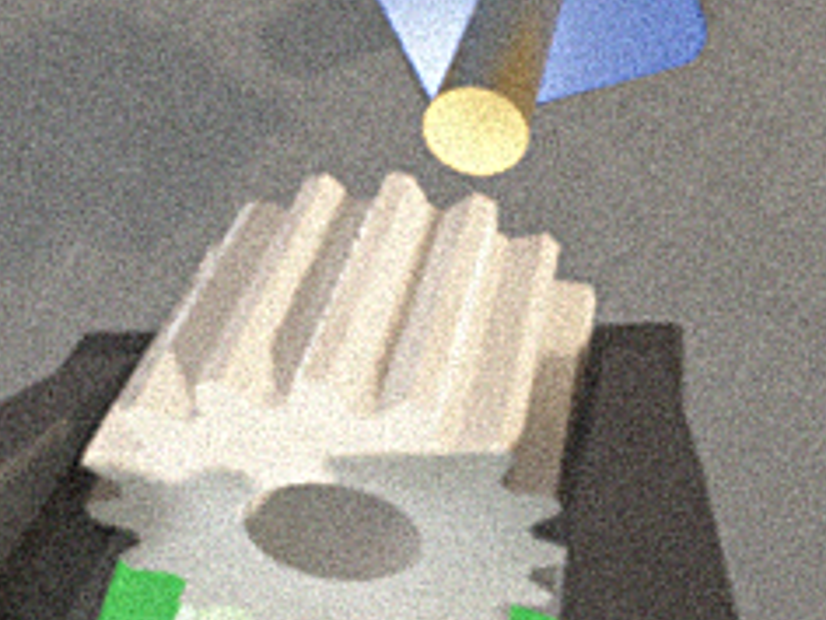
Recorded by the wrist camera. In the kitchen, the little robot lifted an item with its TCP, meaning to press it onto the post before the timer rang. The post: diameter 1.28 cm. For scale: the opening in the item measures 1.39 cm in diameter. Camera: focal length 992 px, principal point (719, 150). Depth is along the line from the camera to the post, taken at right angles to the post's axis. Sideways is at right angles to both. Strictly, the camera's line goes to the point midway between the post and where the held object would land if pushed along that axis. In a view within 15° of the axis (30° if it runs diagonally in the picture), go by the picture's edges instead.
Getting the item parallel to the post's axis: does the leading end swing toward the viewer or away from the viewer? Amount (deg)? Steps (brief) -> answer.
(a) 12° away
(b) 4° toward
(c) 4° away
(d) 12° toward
Leading end at (407, 323)
20 mm back along its center line: (342, 508)
If it were straight, that would be at (346, 499)
The difference has a component of 10.4 px away from the viewer
At about 7.78 px/mm, that's 10.4 / 7.78 = 1.3 mm
Its tail end leans asin(1.3 / 20) = 4° that way, so its leading end points toward the viewer
Final answer: c
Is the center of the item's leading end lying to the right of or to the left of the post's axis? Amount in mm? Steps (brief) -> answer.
Leading end at (407, 323), post at (476, 132)
Gap along the axis ≈ 34.8 mm
Pushed straight on, it lands at (475, 128)
Its miss has a component of 1.7 px to the left
Scale that way ≈ 8.18 px/mm
Offset = 1.7 / 8.18 = 0.2 mm
Final answer: 0.2 mm left
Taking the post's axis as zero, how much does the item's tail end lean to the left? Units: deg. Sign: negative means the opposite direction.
0
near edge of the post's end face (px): (490, 91)
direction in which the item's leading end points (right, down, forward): [0.01, -0.61, 0.80]
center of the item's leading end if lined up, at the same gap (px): (408, 327)
